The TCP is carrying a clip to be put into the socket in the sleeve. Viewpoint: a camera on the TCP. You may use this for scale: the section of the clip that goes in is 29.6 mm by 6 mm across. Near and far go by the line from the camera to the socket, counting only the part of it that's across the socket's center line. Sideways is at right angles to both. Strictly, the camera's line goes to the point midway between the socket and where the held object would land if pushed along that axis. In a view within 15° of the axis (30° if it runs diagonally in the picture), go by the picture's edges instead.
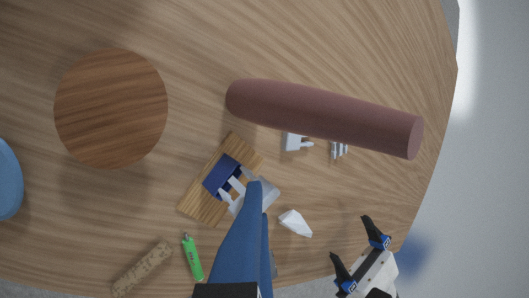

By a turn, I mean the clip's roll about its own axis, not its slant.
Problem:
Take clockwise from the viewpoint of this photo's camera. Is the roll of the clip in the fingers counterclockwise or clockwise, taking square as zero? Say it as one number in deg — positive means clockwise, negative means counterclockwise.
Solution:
-30

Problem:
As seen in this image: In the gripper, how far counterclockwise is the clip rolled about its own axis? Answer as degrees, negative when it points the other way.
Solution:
30

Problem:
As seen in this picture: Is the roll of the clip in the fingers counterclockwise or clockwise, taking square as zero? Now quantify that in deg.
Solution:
30 degrees counterclockwise
